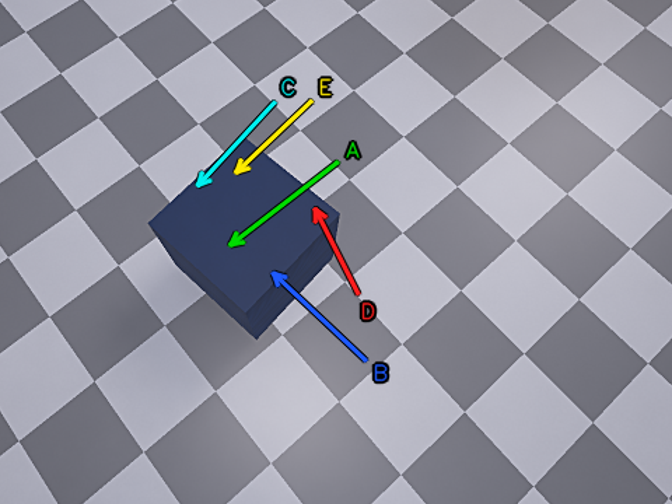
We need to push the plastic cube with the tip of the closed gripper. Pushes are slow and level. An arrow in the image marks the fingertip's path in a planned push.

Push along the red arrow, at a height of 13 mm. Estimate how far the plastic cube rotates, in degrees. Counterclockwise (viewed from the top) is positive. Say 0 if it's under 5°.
43
